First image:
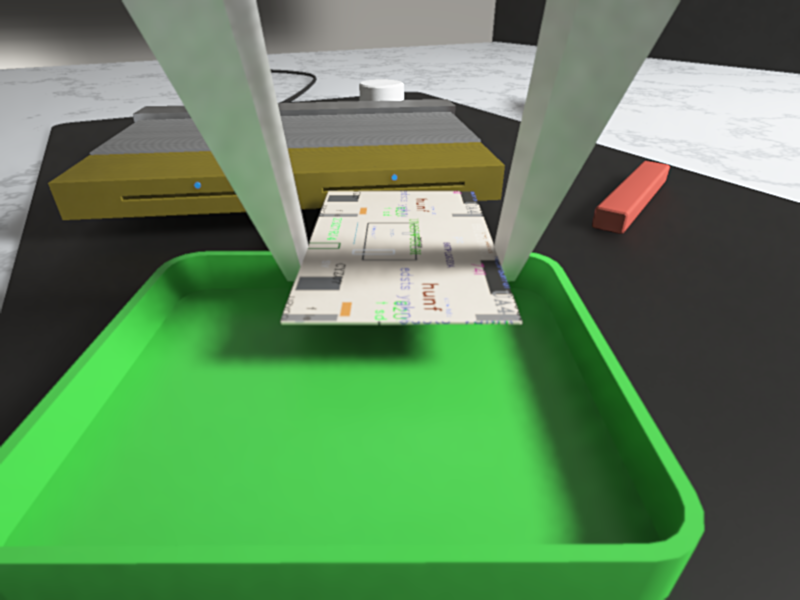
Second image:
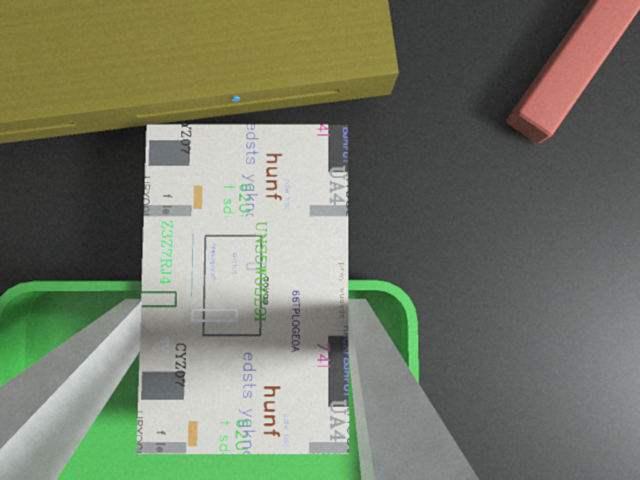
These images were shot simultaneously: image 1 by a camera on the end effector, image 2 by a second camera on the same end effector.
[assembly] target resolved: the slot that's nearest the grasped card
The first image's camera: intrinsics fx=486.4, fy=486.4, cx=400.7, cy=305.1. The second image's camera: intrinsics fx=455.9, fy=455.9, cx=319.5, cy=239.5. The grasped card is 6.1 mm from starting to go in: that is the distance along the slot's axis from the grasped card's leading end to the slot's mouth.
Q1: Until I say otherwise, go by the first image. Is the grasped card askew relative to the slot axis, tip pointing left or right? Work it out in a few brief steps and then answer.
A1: Tip at (401, 192)
50 mm back along its center line: (401, 251)
If it were straight, that would be at (423, 251)
The difference has a component of 21.0 px left
At about 3.49 px/mm, that's 21.0 / 3.49 = 6.0 mm
Its back end leans asin(6.0 / 50) = 7° that way, so its tip points right
Answer: Right
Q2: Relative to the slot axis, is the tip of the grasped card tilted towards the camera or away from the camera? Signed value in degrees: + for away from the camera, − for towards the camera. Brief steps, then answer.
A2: Tip at (401, 192)
50 mm back along its center line: (401, 251)
If it were straight, that would be at (423, 251)
The difference has a component of 6.6 px towards the camera
At about 3.1 px/mm, that's 6.6 / 3.1 = 2.1 mm
Its back end leans asin(2.1 / 50) = 2° that way, so its tip points away from the camera
Answer: 2
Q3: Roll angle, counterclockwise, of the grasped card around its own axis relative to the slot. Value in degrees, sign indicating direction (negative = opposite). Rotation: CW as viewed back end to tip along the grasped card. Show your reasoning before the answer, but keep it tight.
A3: Across its tip, its midline runs from (332, 192) to (469, 192)
Matched to the slot, that would run from (332, 192) to (469, 192)
So it's rolled about 0°
Answer: 0
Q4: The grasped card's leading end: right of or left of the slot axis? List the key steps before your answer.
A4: Tip at (401, 192), slot at (394, 187)
Gap along the axis ≈ 6.1 mm
Pushed straight in, it lands at (399, 186)
Its miss has a component of 4.5 px right
Scale that way ≈ 2.61 px/mm
Offset = 4.5 / 2.61 = 1.7 mm
Answer: Right
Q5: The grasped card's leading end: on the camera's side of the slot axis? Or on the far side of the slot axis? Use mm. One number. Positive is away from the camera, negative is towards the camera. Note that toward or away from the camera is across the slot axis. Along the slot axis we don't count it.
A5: 0.6
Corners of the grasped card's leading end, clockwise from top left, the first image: (332, 191), (469, 191), (469, 193), (332, 193)
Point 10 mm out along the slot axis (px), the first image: (397, 196)
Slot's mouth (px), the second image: (238, 103)
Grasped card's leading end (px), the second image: (247, 124)
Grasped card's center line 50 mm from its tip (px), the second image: (244, 311)
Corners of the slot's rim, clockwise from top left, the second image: (141, 114), (333, 90), (333, 92), (143, 116)
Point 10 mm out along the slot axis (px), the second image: (242, 139)
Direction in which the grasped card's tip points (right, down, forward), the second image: [0.00, -1.00, 0.08]
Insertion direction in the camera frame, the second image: [-0.13, -0.99, 0.08]
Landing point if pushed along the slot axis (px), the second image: (244, 102)
